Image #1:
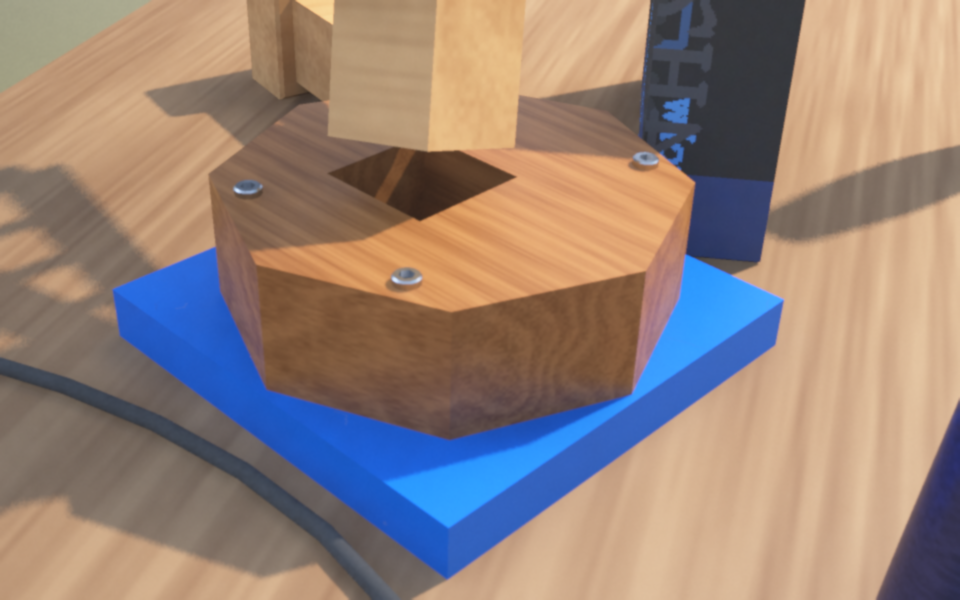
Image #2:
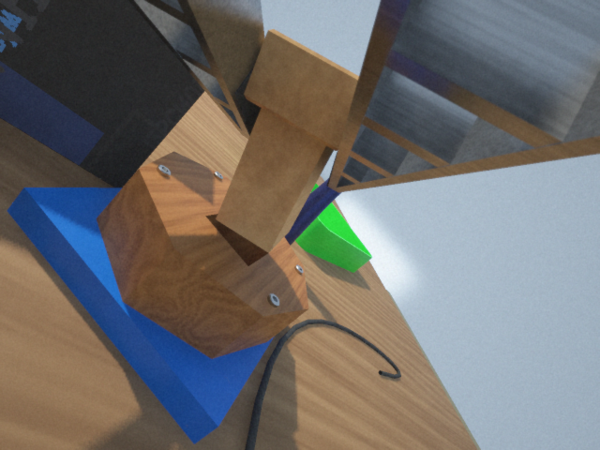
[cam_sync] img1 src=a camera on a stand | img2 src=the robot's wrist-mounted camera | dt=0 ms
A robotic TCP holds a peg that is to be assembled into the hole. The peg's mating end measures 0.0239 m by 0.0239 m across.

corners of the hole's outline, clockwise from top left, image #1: (326, 173), (424, 134), (517, 176), (419, 221)
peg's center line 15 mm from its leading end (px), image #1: (427, 57)

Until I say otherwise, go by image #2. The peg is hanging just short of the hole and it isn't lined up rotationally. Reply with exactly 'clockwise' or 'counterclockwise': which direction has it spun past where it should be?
counterclockwise

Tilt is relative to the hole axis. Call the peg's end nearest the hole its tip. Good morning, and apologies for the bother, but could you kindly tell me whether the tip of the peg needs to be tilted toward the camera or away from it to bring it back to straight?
Toward

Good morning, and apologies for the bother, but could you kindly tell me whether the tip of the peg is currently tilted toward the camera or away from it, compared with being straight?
Away
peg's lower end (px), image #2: (255, 225)
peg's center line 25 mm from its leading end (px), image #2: (281, 173)
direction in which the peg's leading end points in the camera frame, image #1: [-0.07, 0.97, 0.21]
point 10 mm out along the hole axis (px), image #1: (422, 125)
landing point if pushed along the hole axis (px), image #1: (421, 178)

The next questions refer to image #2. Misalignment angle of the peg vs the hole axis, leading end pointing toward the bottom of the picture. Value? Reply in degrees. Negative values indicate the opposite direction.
18

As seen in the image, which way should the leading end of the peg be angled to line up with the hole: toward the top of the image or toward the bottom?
top
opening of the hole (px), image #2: (240, 235)
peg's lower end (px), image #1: (421, 141)

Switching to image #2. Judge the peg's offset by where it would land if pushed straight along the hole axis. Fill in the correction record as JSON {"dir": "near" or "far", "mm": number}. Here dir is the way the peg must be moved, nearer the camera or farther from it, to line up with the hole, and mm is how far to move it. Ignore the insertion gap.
{"dir": "near", "mm": 1}

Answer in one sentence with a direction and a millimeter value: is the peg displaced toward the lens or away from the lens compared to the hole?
It is displaced 1 mm away from the lens.
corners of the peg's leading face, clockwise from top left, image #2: (215, 219), (244, 203), (289, 231), (268, 253)
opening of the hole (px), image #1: (422, 175)
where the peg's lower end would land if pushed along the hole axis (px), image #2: (243, 237)
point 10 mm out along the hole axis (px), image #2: (257, 220)
